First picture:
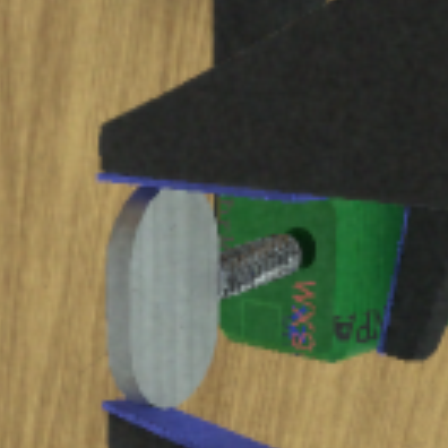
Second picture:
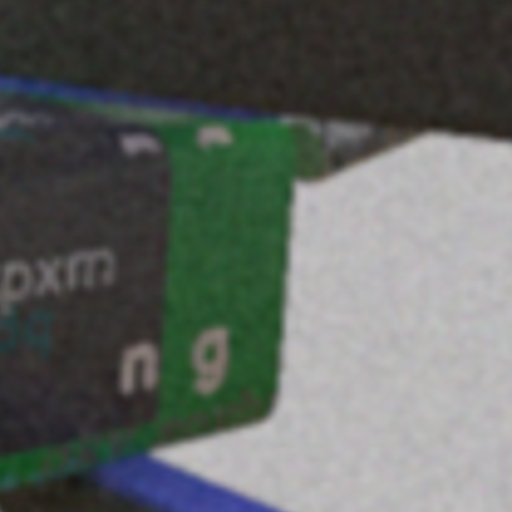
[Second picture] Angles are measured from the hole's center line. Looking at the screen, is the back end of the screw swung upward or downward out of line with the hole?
upward
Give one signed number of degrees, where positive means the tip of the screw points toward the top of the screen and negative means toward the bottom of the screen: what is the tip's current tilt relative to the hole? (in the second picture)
-11
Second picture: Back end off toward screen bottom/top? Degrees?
Toward screen top, 11°
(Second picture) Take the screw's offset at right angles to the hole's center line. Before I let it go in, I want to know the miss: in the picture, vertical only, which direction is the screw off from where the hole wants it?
Up
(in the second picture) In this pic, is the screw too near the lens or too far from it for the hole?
Too near
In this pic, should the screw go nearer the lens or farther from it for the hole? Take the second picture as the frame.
Farther
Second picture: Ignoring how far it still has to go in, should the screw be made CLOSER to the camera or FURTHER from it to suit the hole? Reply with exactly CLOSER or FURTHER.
FURTHER
